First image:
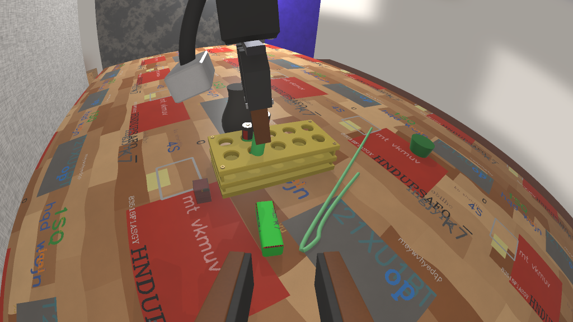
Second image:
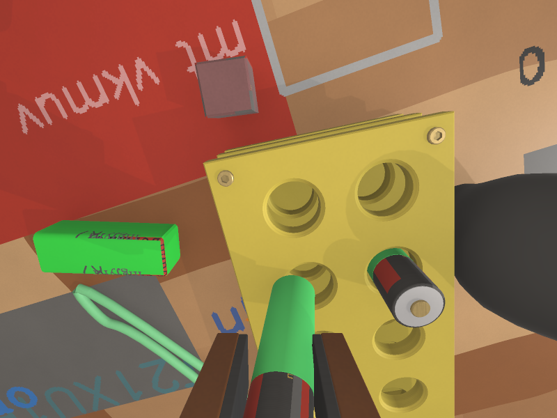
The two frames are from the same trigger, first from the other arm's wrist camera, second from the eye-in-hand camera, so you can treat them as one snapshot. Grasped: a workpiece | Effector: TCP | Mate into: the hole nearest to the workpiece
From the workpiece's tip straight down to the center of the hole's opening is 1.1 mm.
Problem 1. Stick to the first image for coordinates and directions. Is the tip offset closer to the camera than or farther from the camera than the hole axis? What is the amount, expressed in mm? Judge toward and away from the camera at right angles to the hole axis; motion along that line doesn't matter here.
Closer, 5 mm

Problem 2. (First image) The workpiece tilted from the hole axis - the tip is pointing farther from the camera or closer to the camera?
Farther

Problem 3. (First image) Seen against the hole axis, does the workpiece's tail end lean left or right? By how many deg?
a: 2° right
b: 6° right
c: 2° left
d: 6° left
b

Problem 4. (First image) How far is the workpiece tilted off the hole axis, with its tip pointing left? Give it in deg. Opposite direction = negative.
6
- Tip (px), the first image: [257, 152]
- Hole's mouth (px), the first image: [255, 150]
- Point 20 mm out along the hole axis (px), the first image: [255, 134]
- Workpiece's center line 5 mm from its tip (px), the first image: [257, 148]
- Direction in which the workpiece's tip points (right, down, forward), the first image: [-0.20, 0.71, 0.68]
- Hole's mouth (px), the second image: [309, 287]
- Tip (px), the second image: [293, 292]
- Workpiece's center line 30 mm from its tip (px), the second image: [283, 378]
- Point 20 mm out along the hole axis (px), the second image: [316, 330]
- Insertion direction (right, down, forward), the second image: [0.00, -0.32, 0.95]
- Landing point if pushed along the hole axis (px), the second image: [293, 290]
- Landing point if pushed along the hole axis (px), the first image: [257, 152]
